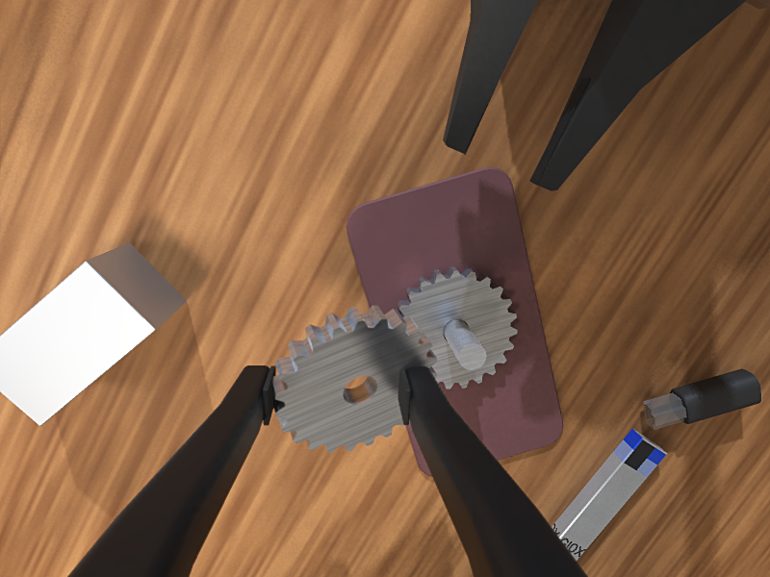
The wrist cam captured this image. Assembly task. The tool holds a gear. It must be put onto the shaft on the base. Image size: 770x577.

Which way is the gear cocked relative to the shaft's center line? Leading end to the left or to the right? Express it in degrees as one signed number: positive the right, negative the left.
-10
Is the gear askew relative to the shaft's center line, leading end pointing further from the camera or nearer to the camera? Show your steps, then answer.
Leading end at (352, 374)
10 mm back along its center line: (362, 395)
If it were straight, that would be at (353, 388)
The difference has a component of 11.1 px further from the camera
At about 3.02 px/mm, that's 11.1 / 3.02 = 3.7 mm
Its rear end leans asin(3.7 / 10) = 22° that way, so its leading end points nearer to the camera
=> Nearer
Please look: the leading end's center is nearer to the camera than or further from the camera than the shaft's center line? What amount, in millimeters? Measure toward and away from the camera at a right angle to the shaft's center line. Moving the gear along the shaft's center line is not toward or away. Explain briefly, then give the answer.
Leading end at (352, 374), shaft at (472, 356)
Gap along the axis ≈ 21.1 mm
Pushed straight on, it lands at (351, 350)
Its miss has a component of 45.3 px nearer to the camera
Scale that way ≈ 2.54 px/mm
Offset = 45.3 / 2.54 = 17.8 mm
=> Nearer, 17.8 mm
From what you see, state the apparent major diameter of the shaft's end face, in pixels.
28 px
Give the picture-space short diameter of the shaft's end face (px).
26 px
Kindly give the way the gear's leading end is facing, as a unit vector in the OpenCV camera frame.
[-0.36, -0.50, 0.79]
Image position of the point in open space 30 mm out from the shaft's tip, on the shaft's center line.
(495, 392)
